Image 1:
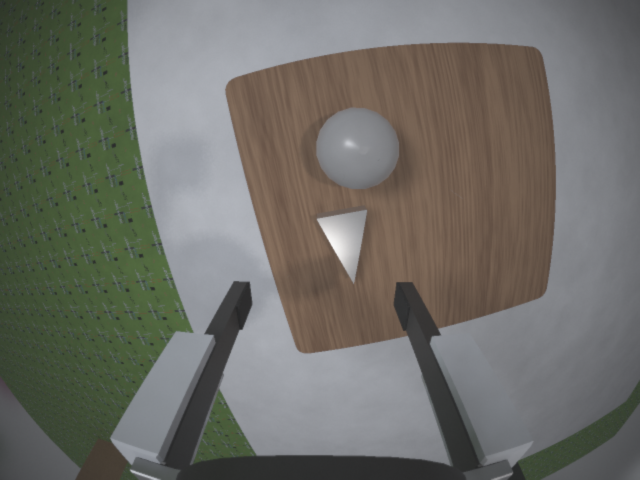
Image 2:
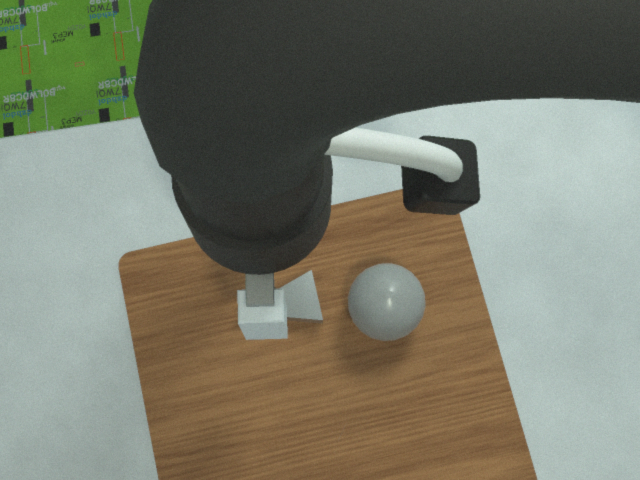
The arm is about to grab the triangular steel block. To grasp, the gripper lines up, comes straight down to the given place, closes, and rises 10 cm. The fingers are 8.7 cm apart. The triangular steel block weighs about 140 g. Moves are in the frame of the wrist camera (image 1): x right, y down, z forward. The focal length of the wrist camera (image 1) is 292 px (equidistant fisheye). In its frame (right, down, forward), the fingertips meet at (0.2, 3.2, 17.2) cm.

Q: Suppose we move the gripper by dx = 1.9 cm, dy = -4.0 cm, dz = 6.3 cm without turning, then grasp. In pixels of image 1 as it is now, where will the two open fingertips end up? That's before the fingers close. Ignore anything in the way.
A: (291, 230) and (397, 230)

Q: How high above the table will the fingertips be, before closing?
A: 0.6 cm

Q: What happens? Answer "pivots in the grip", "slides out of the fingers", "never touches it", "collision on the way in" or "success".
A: success

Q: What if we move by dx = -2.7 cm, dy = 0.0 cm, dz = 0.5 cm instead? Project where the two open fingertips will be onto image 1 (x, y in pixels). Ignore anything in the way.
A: (213, 290) and (350, 293)

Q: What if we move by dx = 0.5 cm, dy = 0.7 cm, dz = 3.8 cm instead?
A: (270, 293) and (388, 293)
